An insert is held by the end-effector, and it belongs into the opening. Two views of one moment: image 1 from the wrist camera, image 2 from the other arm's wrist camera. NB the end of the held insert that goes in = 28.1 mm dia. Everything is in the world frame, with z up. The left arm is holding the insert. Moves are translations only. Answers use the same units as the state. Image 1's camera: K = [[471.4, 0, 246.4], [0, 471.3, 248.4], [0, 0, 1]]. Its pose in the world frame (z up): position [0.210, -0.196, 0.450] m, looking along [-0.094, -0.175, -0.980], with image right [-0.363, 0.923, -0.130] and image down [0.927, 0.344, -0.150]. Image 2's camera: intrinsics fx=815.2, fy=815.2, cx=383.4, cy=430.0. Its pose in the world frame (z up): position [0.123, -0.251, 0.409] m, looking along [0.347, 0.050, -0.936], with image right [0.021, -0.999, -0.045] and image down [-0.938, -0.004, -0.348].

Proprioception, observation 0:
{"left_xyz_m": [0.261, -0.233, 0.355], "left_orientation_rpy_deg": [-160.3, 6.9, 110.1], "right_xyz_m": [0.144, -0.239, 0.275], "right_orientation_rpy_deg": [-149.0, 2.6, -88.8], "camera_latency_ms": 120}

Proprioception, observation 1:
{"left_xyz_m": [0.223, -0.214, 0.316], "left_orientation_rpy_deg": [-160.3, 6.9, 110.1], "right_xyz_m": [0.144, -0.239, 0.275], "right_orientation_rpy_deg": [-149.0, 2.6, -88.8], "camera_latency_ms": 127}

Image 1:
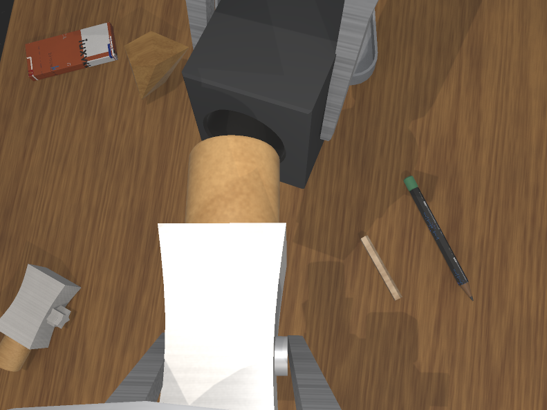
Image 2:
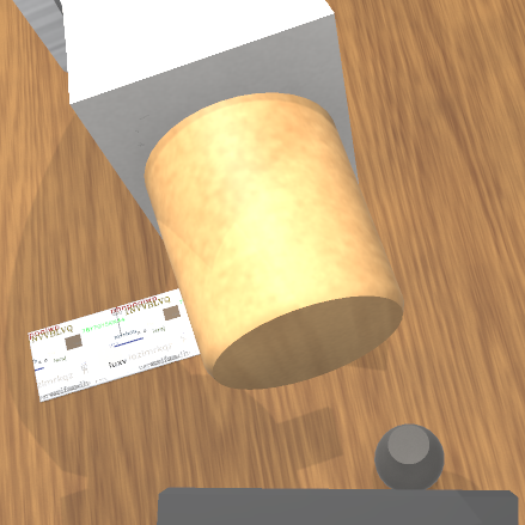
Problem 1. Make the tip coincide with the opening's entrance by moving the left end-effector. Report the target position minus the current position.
[-0.015, -0.006, -0.026]
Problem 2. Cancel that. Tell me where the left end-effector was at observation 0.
[0.261, -0.233, 0.355]
